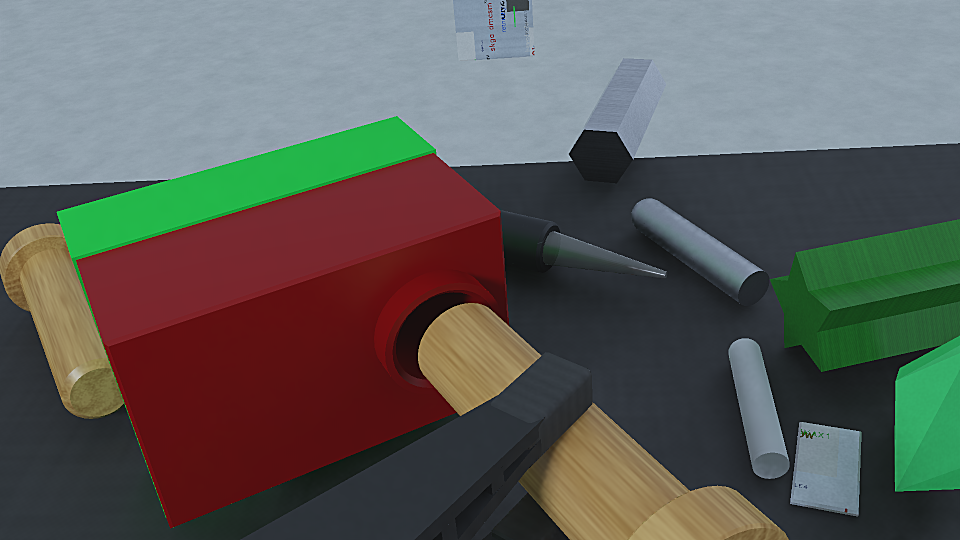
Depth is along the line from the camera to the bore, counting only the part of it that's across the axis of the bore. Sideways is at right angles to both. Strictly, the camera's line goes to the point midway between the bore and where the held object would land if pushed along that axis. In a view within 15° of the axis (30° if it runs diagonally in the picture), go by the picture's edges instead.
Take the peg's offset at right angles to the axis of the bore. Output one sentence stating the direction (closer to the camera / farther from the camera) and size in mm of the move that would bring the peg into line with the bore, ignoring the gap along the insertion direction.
Move it 1.0 mm farther from the camera.

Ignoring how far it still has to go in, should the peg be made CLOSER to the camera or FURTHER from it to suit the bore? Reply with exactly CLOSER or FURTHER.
FURTHER

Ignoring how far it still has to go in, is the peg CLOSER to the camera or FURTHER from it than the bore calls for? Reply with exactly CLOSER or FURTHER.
CLOSER

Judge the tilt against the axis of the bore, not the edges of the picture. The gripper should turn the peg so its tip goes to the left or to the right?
So the tip goes to the right.

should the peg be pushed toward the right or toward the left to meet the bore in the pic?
toward the left

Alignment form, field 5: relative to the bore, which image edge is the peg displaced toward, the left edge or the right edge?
Right edge
